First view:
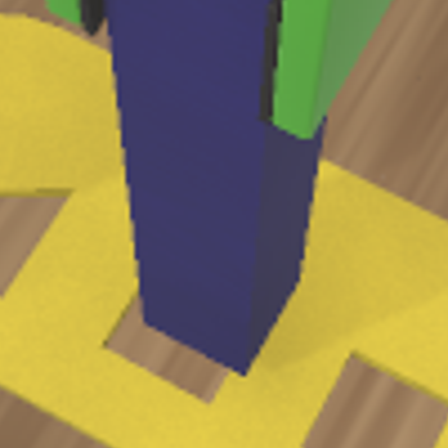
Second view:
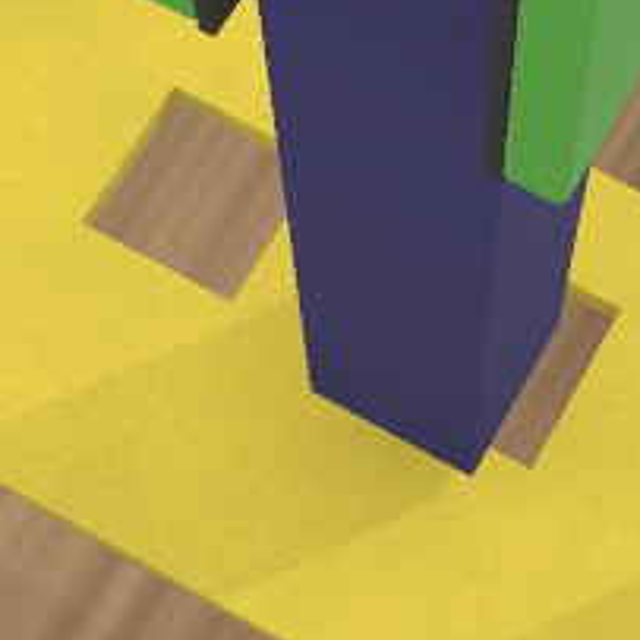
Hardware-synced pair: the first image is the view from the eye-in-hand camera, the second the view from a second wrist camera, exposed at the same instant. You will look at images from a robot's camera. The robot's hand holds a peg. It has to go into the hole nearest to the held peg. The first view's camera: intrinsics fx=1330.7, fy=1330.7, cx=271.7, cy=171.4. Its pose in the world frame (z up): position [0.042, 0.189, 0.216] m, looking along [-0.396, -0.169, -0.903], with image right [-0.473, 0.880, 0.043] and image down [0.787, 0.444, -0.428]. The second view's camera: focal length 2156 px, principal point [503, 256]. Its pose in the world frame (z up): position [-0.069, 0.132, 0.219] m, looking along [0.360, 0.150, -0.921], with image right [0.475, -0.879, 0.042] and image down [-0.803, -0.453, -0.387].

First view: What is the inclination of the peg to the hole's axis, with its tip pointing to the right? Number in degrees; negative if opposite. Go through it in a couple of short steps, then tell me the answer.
Tip at [222, 304]
50 mm back along its center line: [227, 125]
If it were straight, that would be at [226, 137]
The difference has a component of 0.7 px to the right
At about 9.79 px/mm, that's 0.7 / 9.79 = 0.1 mm
Its top leans asin(0.1 / 50) = 0° that way
Answer: 0
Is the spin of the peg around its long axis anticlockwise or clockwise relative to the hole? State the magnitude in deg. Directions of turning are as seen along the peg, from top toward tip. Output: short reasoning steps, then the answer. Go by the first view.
Across its tip, its midline runs from [176, 280] to [268, 328]
Matched to the hole, that would run from [176, 280] to [268, 328]
So it's rolled about 0°
Answer: 0°
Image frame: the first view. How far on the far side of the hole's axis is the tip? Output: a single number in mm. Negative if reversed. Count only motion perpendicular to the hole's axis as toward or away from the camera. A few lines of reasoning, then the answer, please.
The first view: tip at [222, 304], hole at [186, 322]
The second view: tip at [435, 359], hole at [491, 342]
Let g be the gap along the axis, d the offset away from the first view's camera, and s the offset to the right in the first view
s ≈ 4.9 mm
In the first view it looks 2.3 mm out along the axis: 0.32 g + 0.95 d - 0.04 s = 2.3
In the second view it looks -1.9 mm out along the axis: 0.35 g - 0.93 d - 0.12 s = -1.9
Solving: g = 1.7 mm, d = 2.1 mm
Answer: +2.1
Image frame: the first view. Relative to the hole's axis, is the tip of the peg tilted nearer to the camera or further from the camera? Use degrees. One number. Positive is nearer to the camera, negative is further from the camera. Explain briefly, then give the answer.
Tip at [222, 304]
50 mm back along its center line: [227, 125]
If it were straight, that would be at [226, 137]
The difference has a component of 12.8 px further from the camera
At about 8.72 px/mm, that's 12.8 / 8.72 = 1.5 mm
Its top leans asin(1.5 / 50) = 2° that way, so its tip points nearer to the camera
Answer: +2
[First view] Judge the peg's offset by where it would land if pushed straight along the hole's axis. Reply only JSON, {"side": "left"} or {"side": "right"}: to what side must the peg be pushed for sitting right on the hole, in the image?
{"side": "left"}
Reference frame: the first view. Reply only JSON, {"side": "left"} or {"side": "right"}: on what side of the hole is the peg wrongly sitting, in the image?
{"side": "right"}
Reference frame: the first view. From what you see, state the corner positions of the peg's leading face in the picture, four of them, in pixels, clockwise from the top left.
[202, 238], [293, 285], [243, 373], [149, 323]
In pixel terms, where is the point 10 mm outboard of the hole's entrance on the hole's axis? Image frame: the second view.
[495, 300]
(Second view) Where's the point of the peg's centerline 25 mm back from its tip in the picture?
[440, 254]
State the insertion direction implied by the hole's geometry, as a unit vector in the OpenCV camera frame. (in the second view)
[-0.04, 0.39, 0.92]
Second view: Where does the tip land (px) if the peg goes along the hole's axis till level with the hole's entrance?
[435, 365]
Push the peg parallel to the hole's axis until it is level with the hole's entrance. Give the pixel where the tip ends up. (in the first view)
[222, 307]
